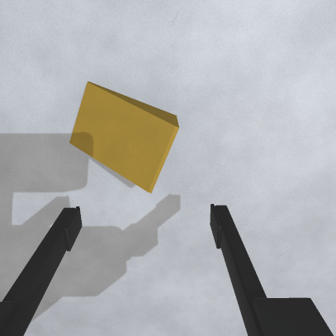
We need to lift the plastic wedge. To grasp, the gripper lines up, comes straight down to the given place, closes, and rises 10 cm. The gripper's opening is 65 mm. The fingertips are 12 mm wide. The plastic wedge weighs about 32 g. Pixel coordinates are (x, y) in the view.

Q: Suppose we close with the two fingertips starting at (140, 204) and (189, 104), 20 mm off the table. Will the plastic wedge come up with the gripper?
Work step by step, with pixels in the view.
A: Way in: clear.
The fingers overlap it by 9 mm from their tips.
Width at the pads: 39 mm
Once gripped, the pads press on it head-on.
Weight: about 32 g
Center of mass: (132, 137), 19 mm horizontally from the middle of where it's gripped
The pads can hold that.
Answer: Yes
